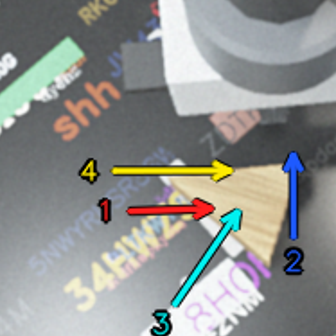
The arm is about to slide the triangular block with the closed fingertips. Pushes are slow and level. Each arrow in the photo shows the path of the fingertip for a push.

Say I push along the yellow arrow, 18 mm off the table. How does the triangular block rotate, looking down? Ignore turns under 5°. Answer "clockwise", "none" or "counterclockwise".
none
